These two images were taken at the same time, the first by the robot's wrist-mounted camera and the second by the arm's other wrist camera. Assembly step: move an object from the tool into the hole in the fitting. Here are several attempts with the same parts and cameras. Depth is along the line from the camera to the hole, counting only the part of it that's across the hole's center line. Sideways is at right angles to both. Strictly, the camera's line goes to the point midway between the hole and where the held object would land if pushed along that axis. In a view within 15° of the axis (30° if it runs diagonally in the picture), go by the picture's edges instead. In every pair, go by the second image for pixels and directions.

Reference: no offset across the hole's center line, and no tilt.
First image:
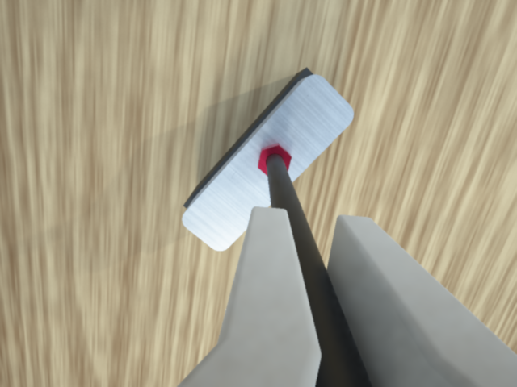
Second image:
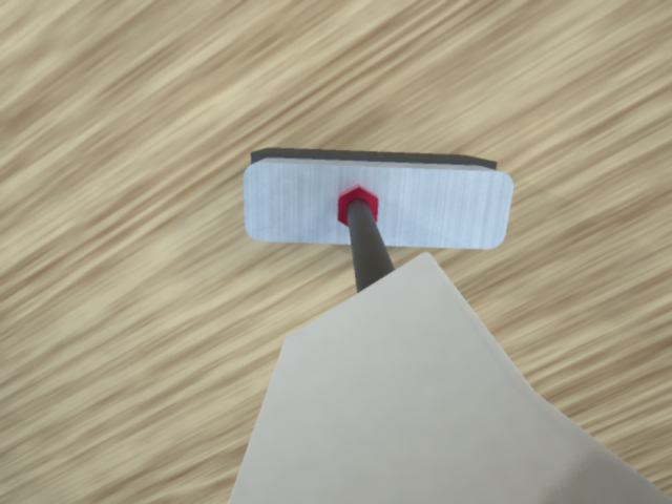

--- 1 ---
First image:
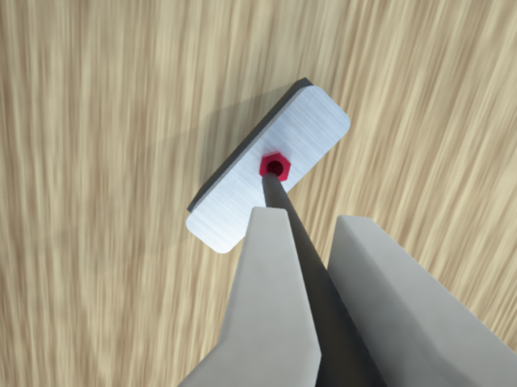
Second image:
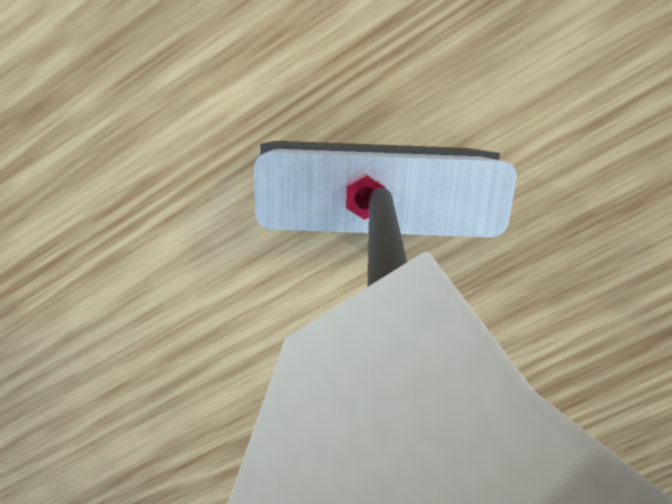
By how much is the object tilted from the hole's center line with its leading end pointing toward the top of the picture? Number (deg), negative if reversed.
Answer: +3

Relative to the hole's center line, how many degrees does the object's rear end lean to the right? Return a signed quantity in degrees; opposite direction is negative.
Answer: -5
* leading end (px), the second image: [380, 199]
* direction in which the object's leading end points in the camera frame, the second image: [0.08, -0.34, 0.94]

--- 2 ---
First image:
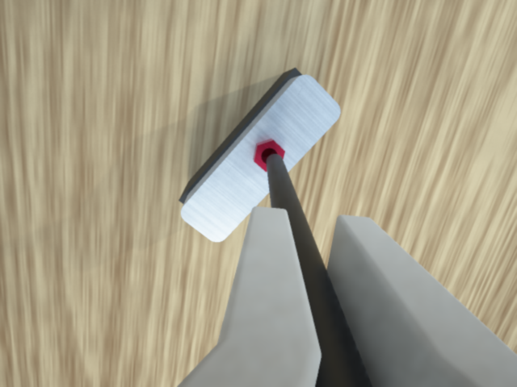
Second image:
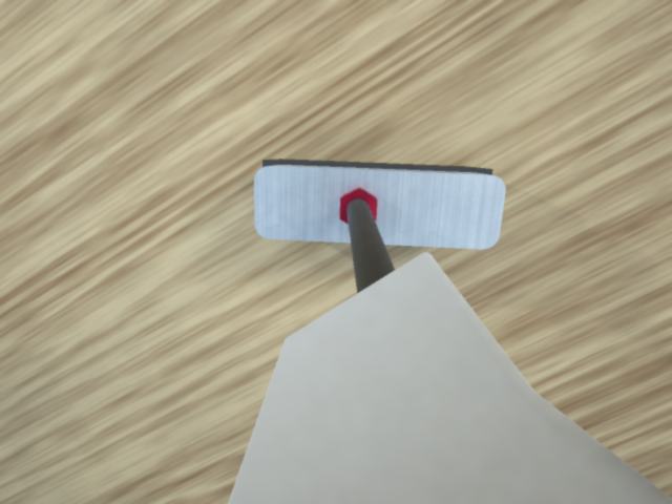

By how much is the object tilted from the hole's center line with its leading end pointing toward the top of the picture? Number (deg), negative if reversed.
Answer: +4

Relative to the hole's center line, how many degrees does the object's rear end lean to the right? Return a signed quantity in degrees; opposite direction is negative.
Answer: +3
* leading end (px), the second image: [358, 210]
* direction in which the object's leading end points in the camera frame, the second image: [0.00, -0.30, 0.95]

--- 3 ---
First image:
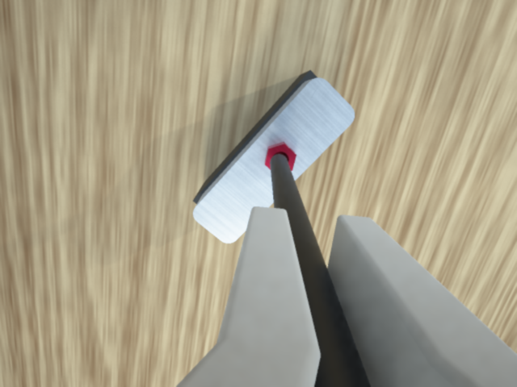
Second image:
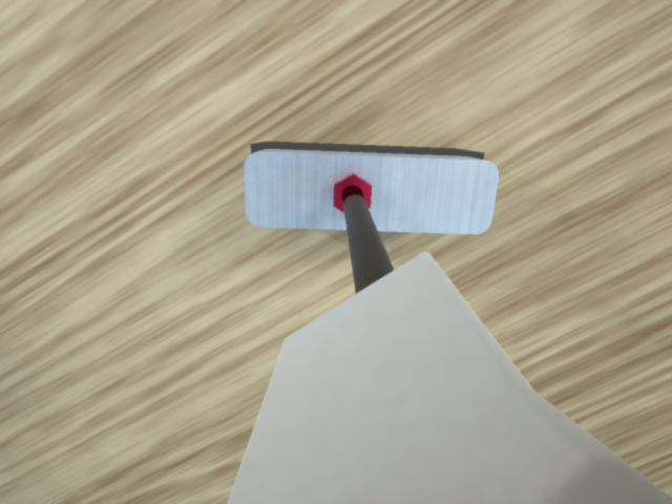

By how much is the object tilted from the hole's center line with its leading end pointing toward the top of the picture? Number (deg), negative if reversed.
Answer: +1

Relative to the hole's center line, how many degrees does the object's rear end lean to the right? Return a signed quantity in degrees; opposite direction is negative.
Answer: 0
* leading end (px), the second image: [355, 206]
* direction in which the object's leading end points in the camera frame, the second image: [-0.01, -0.31, 0.95]

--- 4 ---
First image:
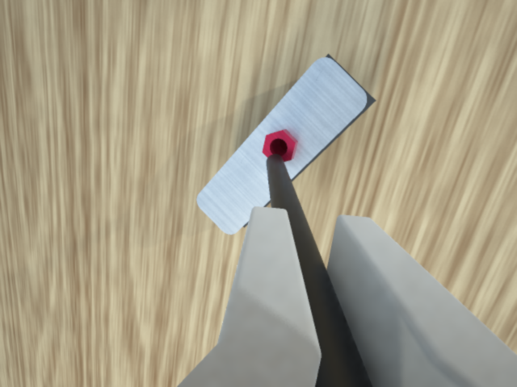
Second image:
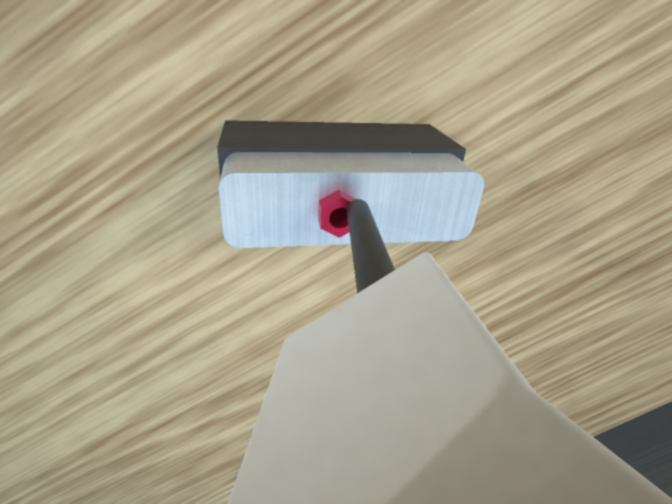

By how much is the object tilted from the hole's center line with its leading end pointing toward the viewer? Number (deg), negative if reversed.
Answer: -17

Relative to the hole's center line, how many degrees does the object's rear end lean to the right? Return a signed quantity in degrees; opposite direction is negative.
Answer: -3
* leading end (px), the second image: [358, 210]
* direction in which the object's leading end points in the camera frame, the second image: [0.00, -0.30, 0.95]

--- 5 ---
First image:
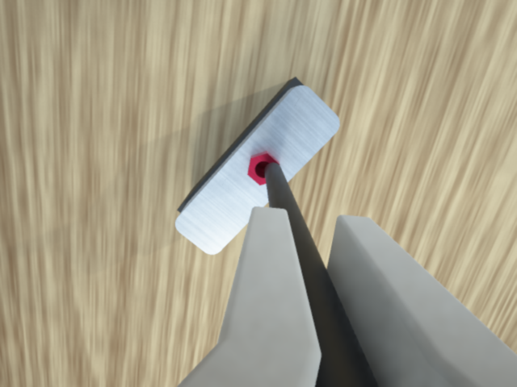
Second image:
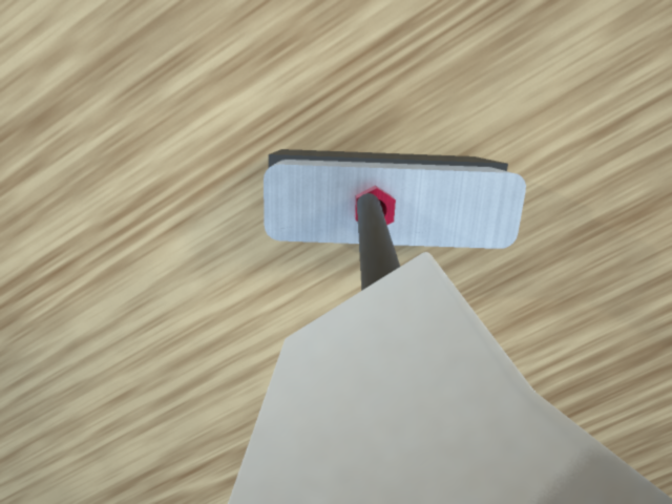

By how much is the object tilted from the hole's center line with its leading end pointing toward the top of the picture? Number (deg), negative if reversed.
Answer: +1

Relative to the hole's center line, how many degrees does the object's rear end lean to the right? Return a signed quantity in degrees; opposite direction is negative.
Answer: -2
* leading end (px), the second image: [368, 204]
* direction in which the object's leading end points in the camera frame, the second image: [0.04, -0.32, 0.95]
